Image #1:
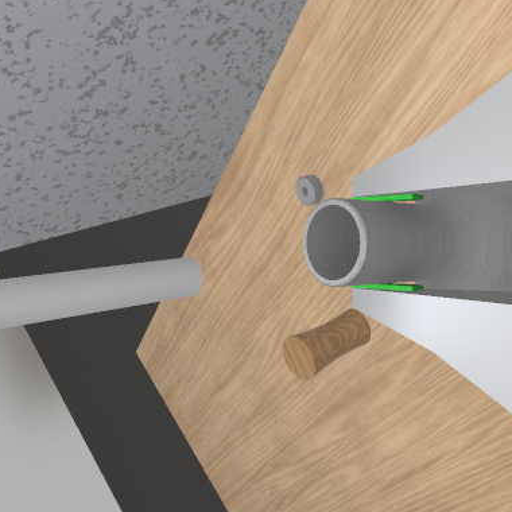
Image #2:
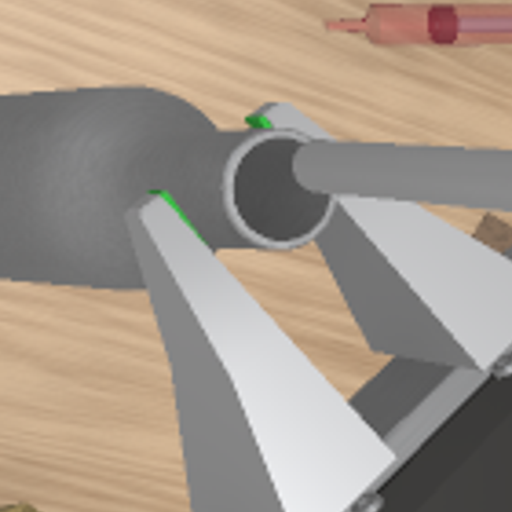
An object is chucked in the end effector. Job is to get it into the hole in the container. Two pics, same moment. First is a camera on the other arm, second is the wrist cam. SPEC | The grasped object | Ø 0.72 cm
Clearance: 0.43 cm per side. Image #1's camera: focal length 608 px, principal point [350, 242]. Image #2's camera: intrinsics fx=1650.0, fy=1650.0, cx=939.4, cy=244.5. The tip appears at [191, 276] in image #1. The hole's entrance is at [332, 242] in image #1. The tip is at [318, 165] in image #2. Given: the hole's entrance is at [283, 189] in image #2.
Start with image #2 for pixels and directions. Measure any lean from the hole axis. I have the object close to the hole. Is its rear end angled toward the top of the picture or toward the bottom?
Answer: Bottom

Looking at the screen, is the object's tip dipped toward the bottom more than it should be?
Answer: No

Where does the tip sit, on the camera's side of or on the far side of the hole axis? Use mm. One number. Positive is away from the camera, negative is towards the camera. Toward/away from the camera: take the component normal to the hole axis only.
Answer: -10.2

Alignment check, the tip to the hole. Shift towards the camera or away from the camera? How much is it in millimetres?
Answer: away, 10.2 mm

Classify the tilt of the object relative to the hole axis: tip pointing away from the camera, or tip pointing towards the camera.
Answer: away

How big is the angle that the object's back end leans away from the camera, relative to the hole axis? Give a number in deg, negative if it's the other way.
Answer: -4.5
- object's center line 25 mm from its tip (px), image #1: [49, 296]
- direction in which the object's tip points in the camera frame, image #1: [0.69, -0.09, 0.72]
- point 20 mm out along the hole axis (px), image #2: [355, 189]
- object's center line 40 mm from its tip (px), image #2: [473, 177]
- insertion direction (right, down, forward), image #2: [-0.77, -0.02, 0.63]
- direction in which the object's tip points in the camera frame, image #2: [-0.72, -0.07, 0.69]
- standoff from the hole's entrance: 27.8 mm
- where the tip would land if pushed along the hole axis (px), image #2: [216, 167]
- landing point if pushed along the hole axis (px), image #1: [303, 271]

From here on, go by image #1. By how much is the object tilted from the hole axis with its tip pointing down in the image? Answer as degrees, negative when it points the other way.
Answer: -5.0

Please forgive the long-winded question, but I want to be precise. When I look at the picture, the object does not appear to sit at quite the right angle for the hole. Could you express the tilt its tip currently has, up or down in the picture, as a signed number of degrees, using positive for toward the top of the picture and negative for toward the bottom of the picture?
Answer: +5.0°

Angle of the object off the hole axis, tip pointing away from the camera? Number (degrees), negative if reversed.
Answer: -1.0
